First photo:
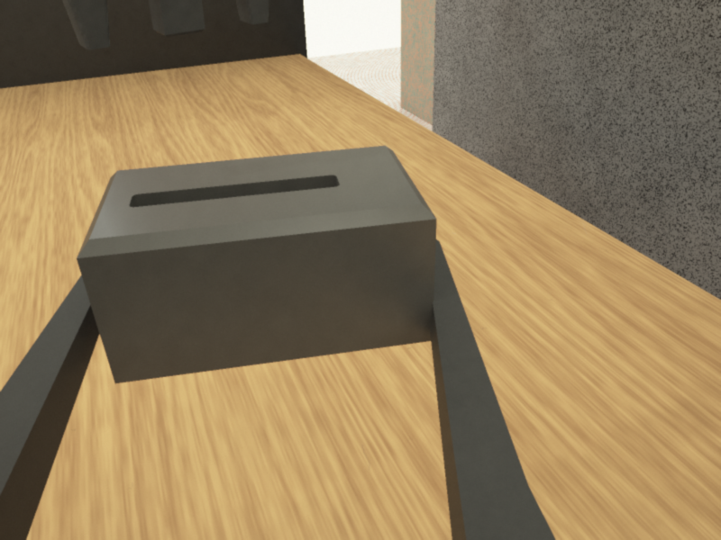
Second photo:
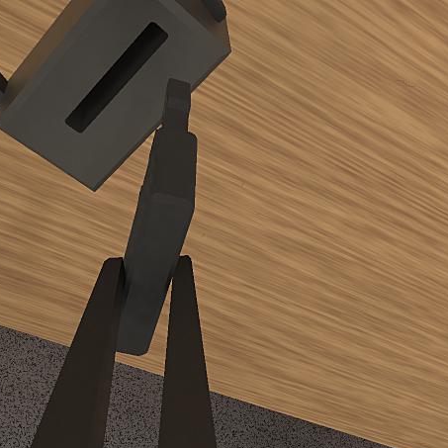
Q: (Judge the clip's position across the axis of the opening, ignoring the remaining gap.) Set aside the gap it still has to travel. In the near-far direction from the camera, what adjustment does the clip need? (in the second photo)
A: Move it nearer the camera.
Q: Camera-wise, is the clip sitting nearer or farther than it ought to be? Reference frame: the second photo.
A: farther
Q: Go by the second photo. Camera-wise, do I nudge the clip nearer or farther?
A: nearer
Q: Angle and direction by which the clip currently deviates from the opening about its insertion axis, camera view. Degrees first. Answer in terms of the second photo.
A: 27° counterclockwise
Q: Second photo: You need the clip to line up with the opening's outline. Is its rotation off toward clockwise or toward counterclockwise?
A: It's off toward counterclockwise.
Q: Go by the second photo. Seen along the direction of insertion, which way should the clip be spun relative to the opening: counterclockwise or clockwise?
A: It should be spun clockwise.
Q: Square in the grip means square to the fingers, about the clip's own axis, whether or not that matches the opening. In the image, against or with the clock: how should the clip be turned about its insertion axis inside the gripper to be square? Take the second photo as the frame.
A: against the clock
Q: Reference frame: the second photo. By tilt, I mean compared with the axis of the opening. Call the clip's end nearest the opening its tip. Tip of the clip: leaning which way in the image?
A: Right
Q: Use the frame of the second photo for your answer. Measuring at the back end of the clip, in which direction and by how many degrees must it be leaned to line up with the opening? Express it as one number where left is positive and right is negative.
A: -4°
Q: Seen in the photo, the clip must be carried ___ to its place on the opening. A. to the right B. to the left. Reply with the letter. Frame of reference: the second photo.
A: B
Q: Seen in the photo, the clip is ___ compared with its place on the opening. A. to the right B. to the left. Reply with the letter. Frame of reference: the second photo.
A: A
